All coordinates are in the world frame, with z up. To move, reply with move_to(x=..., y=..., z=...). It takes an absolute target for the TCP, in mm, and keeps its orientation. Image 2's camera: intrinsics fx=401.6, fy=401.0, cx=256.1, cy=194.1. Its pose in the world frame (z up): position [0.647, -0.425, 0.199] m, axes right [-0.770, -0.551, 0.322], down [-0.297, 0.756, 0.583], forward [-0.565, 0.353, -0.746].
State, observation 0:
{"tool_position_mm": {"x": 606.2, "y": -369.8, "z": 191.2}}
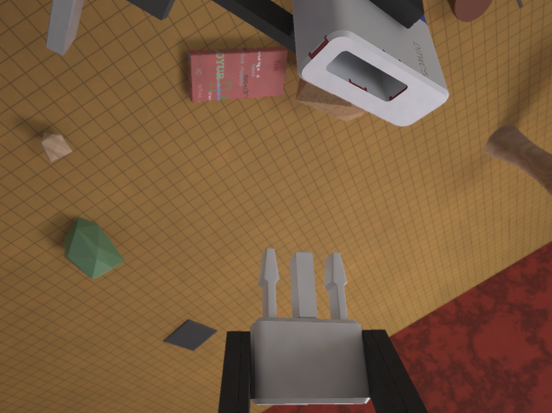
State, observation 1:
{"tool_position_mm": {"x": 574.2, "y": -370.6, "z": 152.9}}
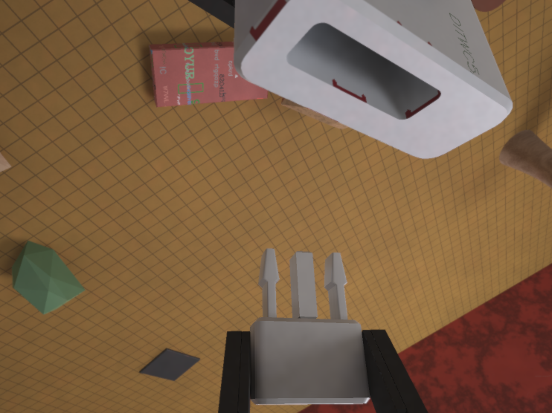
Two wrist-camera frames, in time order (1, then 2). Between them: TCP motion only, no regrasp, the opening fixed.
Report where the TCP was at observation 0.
{"x": 606.2, "y": -369.8, "z": 191.2}
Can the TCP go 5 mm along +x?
move_to(x=579.2, y=-370.6, z=152.9)
